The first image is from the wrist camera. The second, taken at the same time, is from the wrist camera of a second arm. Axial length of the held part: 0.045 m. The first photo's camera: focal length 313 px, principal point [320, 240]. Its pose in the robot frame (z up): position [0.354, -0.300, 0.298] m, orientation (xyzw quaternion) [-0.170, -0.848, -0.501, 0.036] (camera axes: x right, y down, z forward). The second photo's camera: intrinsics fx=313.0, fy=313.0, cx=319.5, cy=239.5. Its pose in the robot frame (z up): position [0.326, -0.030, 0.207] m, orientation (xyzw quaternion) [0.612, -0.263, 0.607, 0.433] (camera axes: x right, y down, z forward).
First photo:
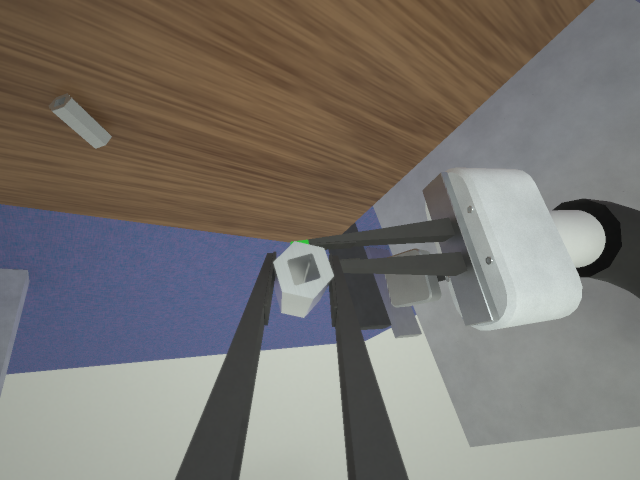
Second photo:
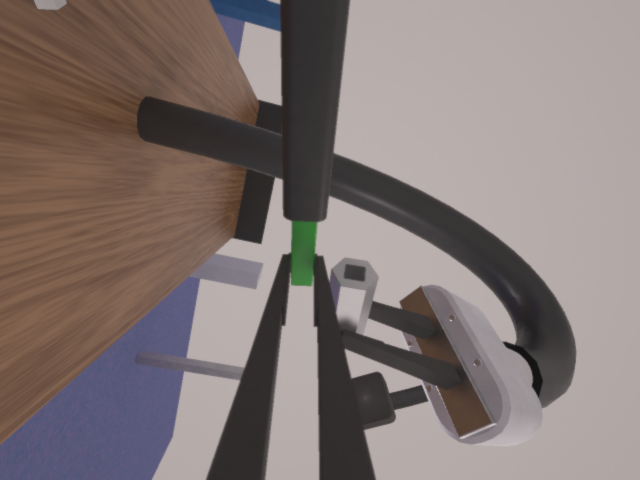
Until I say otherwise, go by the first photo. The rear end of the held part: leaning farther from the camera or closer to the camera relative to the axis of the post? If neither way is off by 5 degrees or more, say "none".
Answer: none
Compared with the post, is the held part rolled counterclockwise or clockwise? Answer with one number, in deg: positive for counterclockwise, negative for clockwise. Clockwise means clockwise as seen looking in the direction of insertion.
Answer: 10
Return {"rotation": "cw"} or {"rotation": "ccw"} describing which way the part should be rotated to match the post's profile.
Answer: {"rotation": "cw"}
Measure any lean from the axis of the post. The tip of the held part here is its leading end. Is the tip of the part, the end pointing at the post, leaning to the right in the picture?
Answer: No
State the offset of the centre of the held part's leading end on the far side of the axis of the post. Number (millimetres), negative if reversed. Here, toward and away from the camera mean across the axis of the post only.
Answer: -25
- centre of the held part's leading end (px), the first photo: [297, 295]
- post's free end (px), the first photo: [300, 248]
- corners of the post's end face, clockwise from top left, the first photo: [290, 241], [308, 239], [310, 256], [292, 258]
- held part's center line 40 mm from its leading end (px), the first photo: [302, 273]
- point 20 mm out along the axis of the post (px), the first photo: [300, 234]
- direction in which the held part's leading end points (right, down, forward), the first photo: [-0.12, 0.38, 0.92]
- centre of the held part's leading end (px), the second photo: [354, 272]
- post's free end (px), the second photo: [301, 277]
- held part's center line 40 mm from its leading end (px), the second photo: [344, 324]
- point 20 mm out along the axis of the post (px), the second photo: [300, 304]
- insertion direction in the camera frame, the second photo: [0.07, -0.73, -0.68]
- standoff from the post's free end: 1 mm
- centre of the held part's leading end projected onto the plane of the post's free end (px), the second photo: [355, 271]
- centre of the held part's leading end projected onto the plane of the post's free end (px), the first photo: [297, 296]
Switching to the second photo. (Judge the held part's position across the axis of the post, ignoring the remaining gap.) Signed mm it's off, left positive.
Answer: -24 mm
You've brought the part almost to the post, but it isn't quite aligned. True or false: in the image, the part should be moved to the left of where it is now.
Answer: True
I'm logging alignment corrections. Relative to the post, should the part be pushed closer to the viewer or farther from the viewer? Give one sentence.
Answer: It should be pushed closer to the viewer.
